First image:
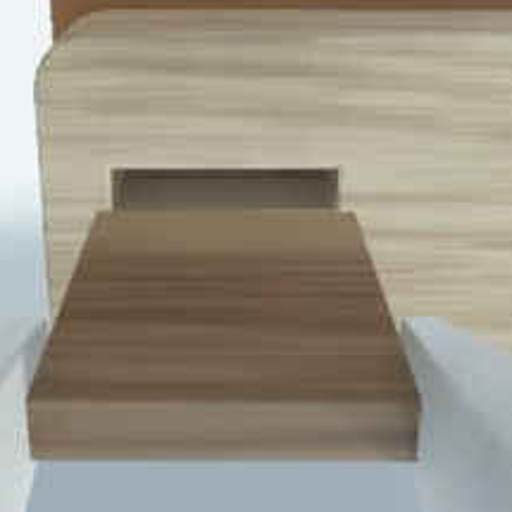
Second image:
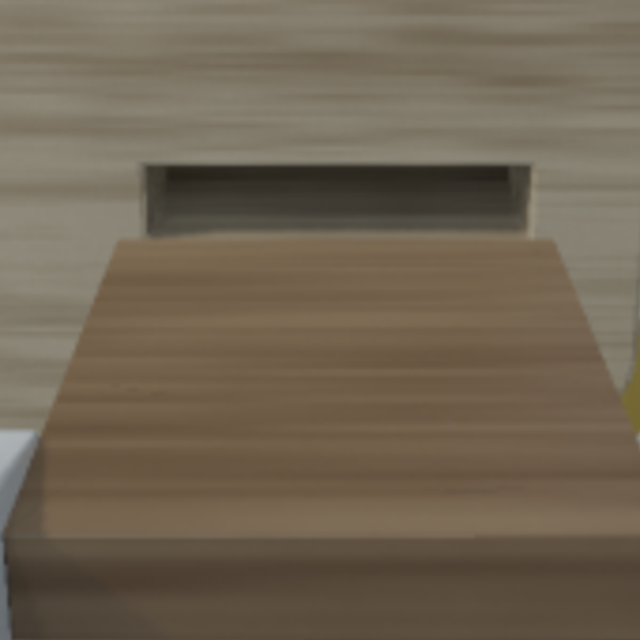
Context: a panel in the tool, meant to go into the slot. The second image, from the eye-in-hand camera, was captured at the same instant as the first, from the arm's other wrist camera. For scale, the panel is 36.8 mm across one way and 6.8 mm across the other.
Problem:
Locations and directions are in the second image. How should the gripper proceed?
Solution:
It's lined up and straight, so push it straight in.
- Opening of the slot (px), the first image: (224, 190)
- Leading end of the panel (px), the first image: (225, 233)
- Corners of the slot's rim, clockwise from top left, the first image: (109, 168), (339, 168), (337, 211), (111, 211)
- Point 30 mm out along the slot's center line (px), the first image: (223, 254)
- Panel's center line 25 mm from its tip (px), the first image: (224, 302)
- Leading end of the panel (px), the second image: (335, 276)
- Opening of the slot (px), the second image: (338, 204)
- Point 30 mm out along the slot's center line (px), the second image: (338, 307)
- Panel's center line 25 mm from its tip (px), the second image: (337, 384)
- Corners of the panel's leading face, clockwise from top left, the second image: (118, 238), (553, 237), (549, 313), (122, 314)
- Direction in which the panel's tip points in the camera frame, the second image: [-0.01, -0.39, 0.92]
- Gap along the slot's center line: 21.8 mm
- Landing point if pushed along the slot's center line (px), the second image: (335, 205)
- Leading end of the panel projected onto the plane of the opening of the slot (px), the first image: (225, 189)
